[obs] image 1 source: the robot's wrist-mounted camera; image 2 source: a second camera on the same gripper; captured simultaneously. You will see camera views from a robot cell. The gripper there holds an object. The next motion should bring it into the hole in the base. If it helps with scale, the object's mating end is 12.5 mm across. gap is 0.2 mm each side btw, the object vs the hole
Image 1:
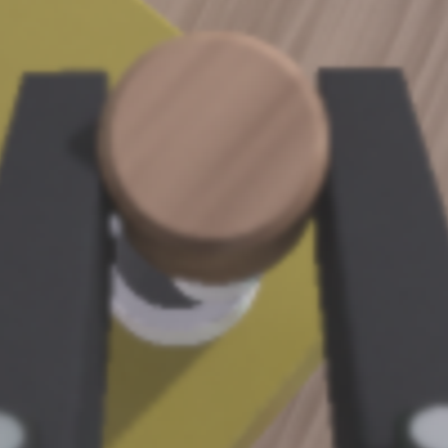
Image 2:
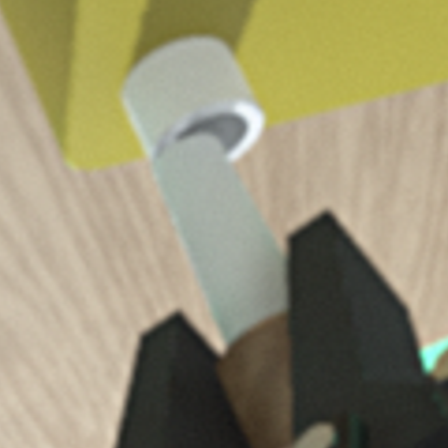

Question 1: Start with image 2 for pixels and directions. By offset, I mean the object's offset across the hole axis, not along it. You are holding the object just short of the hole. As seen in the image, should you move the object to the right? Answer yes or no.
Yes

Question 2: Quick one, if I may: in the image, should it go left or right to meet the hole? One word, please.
right
